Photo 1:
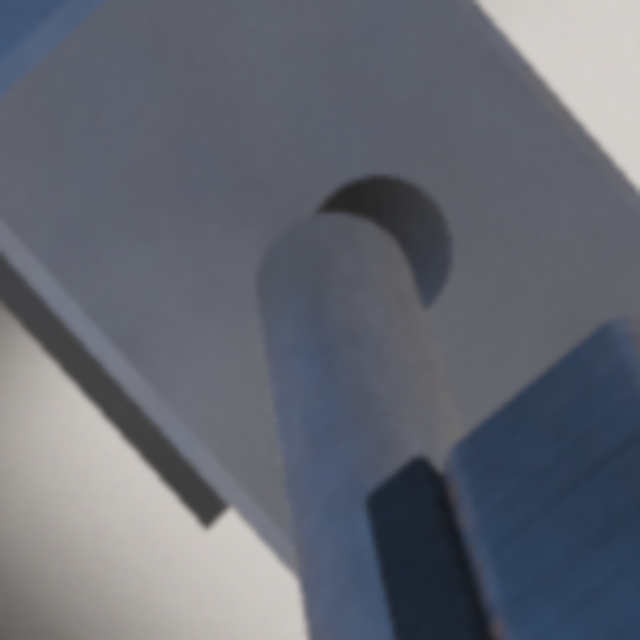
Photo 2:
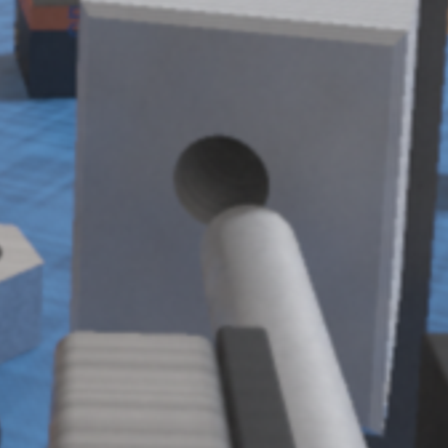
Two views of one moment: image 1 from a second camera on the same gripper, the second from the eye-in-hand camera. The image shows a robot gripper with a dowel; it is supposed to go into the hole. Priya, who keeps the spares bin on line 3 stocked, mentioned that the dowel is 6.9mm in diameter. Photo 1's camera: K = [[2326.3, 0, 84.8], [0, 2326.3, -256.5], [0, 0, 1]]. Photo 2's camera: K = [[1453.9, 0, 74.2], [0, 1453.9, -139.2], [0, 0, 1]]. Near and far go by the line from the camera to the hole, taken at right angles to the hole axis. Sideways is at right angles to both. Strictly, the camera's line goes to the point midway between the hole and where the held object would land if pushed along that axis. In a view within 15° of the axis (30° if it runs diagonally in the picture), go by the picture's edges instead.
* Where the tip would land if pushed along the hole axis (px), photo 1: (295, 259)
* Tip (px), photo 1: (333, 288)
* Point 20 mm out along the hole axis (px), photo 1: (529, 353)
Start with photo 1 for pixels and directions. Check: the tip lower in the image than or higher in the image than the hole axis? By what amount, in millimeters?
0 mm
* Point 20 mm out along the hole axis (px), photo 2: (168, 288)
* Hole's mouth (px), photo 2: (221, 182)
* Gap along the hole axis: 6 mm
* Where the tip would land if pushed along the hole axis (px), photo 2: (260, 219)
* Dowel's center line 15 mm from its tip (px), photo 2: (273, 351)
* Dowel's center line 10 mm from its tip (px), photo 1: (355, 381)
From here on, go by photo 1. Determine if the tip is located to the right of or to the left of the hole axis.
Left
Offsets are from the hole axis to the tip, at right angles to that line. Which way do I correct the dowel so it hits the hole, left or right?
right
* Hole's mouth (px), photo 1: (378, 253)
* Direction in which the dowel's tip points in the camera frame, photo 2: [0.02, -0.14, 0.99]
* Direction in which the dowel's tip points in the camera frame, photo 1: [0.02, -0.14, 0.99]
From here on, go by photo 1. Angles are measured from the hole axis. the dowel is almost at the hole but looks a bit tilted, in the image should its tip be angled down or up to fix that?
its tip should be angled down.
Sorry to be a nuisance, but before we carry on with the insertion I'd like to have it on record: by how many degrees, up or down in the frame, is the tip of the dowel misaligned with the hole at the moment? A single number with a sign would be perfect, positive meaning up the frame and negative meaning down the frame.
+9.2°
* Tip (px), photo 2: (248, 252)
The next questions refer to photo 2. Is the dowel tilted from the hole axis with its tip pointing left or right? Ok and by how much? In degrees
13.3° left
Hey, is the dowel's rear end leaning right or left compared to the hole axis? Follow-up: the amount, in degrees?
13.3° right
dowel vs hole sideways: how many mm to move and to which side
4 mm, left
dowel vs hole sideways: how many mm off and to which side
4 mm, right
